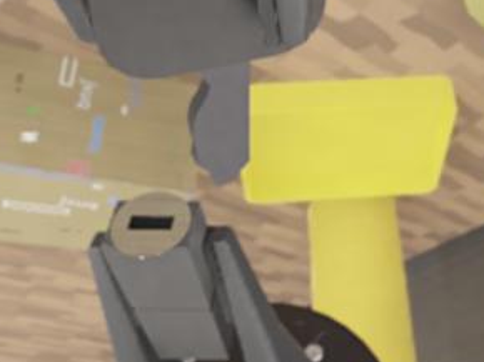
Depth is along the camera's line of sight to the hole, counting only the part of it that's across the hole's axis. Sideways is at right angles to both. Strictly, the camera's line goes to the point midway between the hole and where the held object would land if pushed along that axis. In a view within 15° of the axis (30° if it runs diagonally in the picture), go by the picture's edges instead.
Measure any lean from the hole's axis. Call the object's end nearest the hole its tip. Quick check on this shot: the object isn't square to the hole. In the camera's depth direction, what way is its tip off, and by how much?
Toward the camera, 4.1°
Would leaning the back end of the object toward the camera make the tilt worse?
No
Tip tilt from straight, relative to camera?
4.1° toward the camera.
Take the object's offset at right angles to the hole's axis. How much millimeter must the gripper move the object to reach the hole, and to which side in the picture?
12 mm to the left
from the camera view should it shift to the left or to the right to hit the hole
to the left
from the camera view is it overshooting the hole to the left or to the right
to the right
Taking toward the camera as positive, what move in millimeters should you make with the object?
-16 mm
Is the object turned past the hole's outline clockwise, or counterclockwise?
counterclockwise
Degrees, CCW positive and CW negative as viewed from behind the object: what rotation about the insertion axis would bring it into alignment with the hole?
-28.2°
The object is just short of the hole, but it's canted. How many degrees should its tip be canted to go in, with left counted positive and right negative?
-9.1°
